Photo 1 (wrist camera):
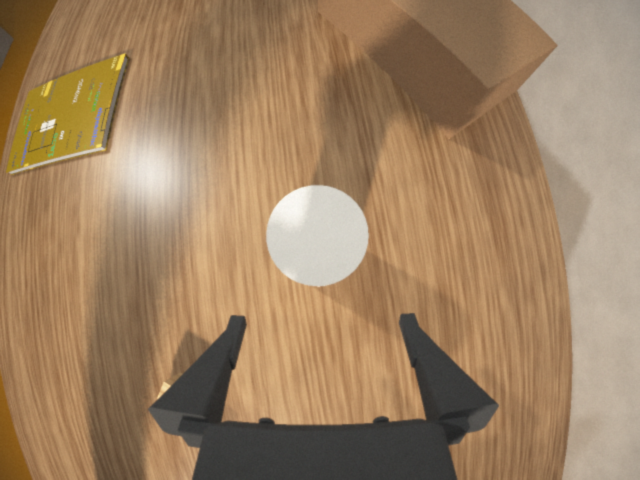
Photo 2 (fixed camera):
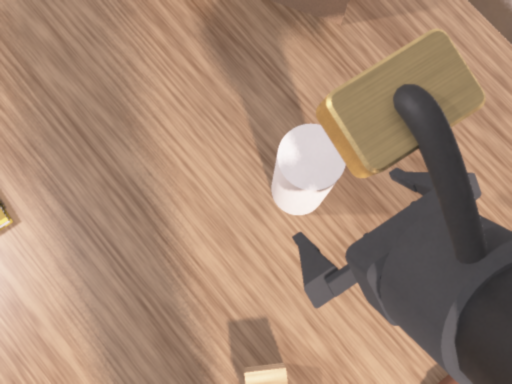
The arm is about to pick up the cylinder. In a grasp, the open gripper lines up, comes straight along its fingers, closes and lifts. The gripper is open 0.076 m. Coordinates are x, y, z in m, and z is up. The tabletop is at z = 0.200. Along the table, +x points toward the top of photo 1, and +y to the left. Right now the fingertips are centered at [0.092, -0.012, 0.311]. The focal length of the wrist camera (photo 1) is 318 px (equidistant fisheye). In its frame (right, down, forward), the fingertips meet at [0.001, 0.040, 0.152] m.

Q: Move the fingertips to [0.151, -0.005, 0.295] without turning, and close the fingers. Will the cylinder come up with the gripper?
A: Yes.

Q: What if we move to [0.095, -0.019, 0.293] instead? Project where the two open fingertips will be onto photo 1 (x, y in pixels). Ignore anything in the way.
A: [267, 310] and [404, 308]

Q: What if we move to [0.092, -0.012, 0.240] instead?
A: [269, 310] and [375, 308]

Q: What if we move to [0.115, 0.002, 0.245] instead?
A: [250, 276] and [358, 276]

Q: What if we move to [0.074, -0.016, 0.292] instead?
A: [262, 349] and [398, 346]
